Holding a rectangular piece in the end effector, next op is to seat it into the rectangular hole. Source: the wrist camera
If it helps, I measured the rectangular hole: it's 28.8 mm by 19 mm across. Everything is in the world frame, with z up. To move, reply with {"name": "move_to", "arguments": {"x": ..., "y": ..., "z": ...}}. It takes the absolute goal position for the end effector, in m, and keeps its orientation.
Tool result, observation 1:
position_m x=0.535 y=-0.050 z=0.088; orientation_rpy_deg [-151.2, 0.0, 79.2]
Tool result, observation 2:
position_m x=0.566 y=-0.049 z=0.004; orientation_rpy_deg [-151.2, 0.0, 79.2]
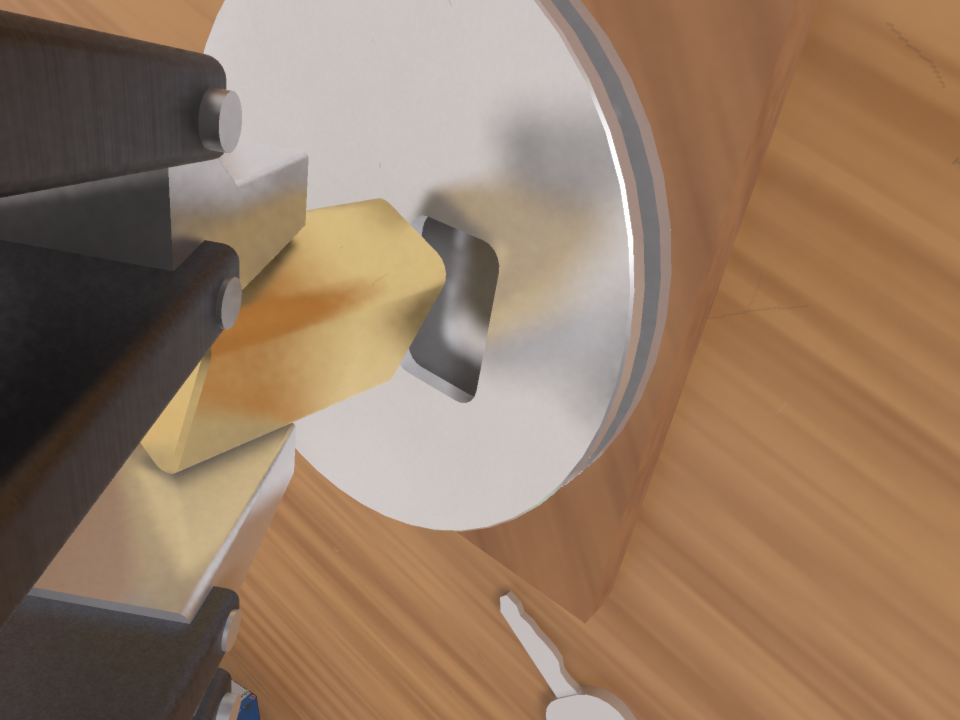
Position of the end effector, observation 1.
x=0.535 y=-0.050 z=0.088
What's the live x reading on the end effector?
0.566
